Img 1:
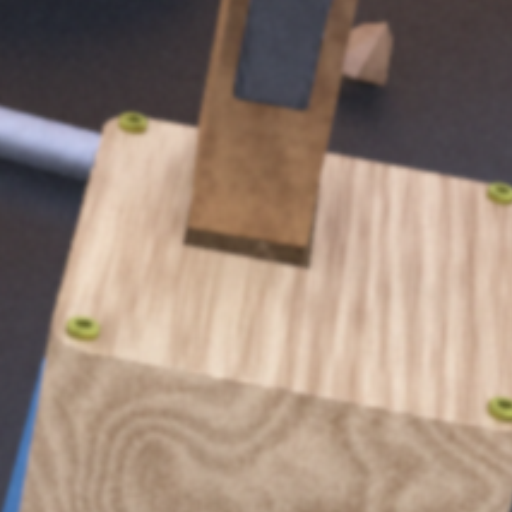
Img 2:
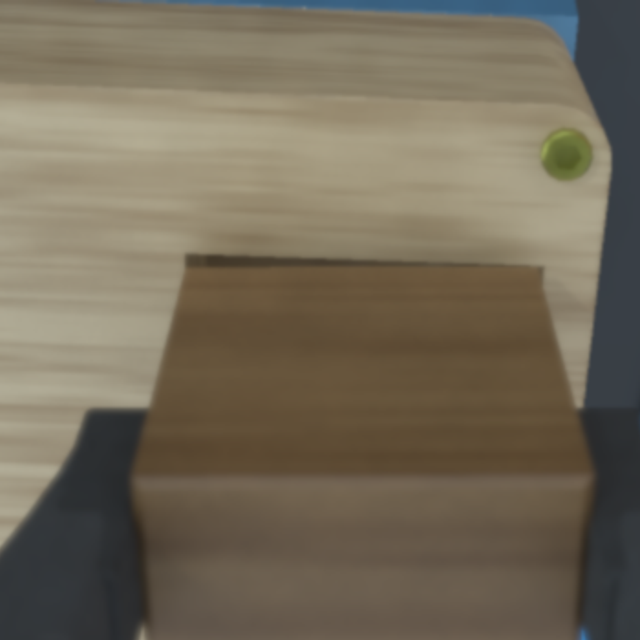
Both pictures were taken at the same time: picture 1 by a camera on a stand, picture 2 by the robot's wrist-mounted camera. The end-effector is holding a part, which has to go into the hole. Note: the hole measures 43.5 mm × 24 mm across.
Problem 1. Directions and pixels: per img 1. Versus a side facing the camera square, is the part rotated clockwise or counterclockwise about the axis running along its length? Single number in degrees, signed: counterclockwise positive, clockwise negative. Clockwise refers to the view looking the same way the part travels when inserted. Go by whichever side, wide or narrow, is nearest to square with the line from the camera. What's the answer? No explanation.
+3
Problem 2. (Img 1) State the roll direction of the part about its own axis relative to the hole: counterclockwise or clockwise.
counterclockwise
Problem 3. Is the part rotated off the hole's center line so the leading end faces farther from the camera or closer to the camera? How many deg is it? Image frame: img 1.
0°
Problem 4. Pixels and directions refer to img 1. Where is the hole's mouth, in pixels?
(254, 204)
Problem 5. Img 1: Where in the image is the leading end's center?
(249, 189)
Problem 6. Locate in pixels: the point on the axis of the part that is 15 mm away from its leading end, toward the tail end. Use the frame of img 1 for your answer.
(263, 119)
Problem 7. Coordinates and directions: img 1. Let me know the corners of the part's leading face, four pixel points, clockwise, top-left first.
(201, 135), (304, 152), (301, 247), (192, 228)
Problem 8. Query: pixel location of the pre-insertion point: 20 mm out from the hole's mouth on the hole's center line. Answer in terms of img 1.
(273, 111)
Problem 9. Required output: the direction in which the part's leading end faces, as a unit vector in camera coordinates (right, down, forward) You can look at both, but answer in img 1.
[-0.17, 0.89, 0.42]
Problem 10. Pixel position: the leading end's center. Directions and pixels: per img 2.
(361, 349)
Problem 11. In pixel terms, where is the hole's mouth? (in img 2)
(361, 350)
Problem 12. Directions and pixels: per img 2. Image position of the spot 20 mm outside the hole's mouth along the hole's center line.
(360, 423)
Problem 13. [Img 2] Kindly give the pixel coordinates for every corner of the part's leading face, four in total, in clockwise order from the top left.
(193, 271), (528, 271), (520, 423), (202, 424)
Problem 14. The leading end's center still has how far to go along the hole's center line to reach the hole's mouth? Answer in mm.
2.9 mm
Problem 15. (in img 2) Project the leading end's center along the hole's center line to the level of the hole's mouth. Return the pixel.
(361, 340)
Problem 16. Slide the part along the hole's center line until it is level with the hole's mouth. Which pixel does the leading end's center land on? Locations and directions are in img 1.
(247, 203)
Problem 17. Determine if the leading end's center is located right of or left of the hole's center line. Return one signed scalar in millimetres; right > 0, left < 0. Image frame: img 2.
0.0
